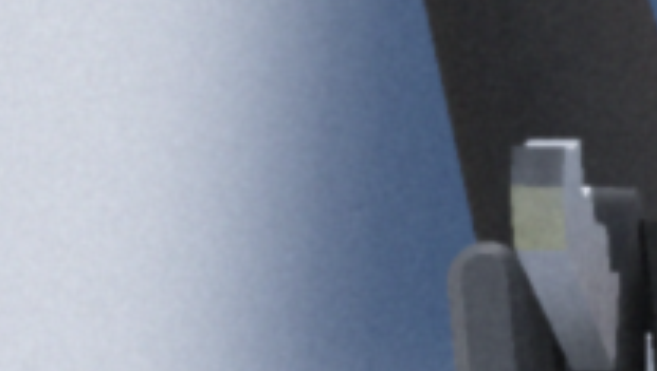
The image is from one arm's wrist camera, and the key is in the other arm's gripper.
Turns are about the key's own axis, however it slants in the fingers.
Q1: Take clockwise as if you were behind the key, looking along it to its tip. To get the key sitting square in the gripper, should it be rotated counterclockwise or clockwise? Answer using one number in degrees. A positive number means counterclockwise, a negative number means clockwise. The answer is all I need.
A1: -9.1

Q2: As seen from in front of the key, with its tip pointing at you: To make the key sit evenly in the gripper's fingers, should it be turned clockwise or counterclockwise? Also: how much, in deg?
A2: Counterclockwise, 9.1°
